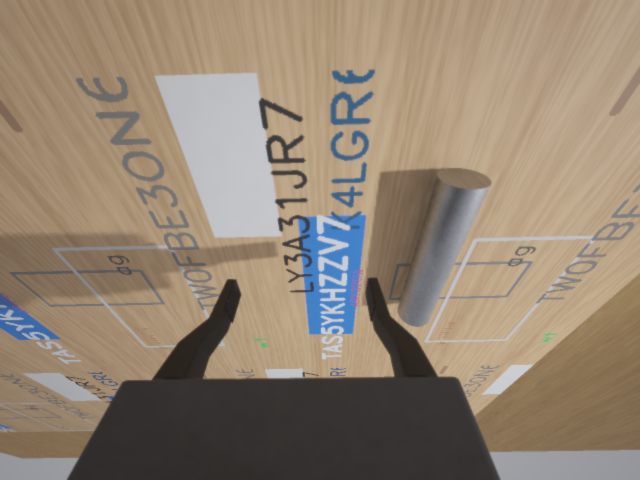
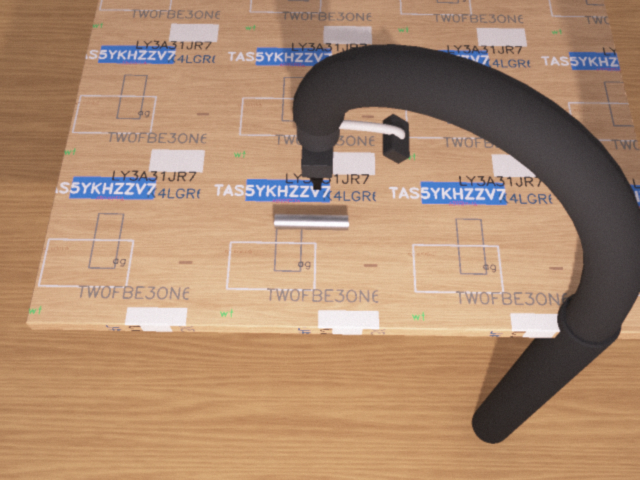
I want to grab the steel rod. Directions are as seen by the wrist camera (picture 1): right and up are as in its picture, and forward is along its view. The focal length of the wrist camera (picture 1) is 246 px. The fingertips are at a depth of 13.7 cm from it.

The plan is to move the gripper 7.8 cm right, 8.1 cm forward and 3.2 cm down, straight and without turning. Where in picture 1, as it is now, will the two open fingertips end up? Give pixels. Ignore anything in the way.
(357, 305) and (437, 304)

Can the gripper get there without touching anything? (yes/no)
no

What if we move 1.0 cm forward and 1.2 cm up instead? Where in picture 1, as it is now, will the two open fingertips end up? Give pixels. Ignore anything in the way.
(244, 264) and (363, 263)

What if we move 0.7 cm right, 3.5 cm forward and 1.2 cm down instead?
(266, 295) and (367, 294)

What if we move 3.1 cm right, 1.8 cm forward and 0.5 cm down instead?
(297, 290) and (410, 289)

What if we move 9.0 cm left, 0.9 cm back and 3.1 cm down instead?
(60, 351) and (197, 349)

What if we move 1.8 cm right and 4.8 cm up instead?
(270, 201) and (398, 200)

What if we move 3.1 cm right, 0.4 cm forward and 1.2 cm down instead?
(296, 306) and (419, 304)
